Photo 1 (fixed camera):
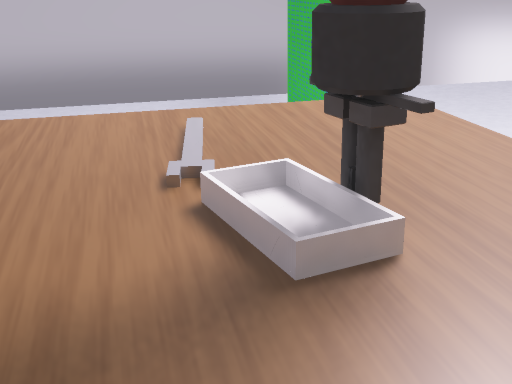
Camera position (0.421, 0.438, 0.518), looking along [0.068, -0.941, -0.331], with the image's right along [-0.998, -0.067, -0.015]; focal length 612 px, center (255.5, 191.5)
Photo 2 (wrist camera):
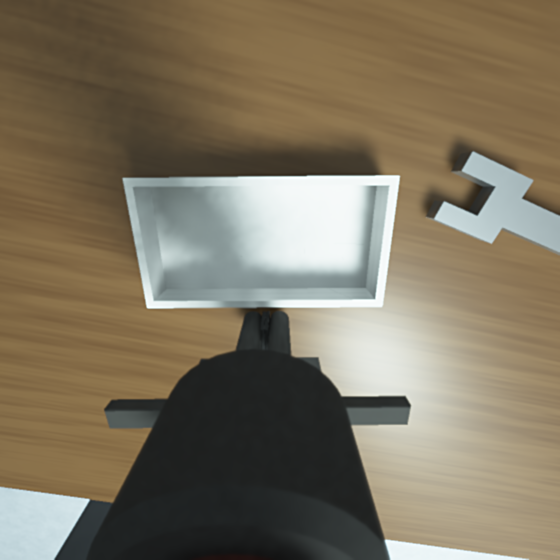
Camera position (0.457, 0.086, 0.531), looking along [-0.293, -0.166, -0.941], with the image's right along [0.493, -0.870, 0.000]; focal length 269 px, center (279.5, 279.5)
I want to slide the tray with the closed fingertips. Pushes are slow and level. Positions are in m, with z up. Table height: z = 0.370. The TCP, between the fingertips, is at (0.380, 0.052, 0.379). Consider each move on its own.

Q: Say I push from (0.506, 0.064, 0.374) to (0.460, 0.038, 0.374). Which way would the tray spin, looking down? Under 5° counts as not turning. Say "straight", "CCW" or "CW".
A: CW

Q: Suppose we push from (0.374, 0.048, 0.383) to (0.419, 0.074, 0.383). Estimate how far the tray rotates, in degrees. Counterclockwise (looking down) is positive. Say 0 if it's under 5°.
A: 0

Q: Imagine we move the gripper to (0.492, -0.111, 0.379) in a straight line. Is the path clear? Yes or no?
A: Yes

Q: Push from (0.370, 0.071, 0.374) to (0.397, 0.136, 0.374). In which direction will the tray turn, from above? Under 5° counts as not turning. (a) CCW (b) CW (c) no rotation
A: b

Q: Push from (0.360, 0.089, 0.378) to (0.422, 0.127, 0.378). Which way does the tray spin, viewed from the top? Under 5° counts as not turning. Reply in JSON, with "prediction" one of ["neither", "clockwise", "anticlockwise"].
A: {"prediction": "clockwise"}

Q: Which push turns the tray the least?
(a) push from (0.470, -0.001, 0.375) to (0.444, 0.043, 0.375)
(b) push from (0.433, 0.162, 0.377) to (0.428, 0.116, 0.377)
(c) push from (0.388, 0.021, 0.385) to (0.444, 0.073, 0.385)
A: (a)
